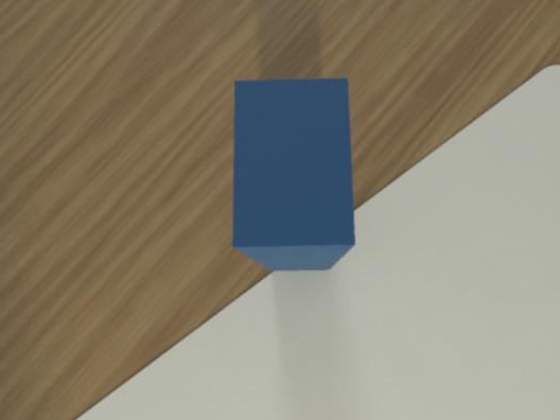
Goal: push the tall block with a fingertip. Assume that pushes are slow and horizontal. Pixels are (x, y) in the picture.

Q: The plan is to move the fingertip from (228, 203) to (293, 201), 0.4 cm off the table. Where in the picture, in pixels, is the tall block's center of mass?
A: (297, 206)

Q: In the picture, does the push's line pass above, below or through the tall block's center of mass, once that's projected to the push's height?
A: Above it

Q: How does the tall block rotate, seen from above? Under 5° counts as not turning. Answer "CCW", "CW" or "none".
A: CW
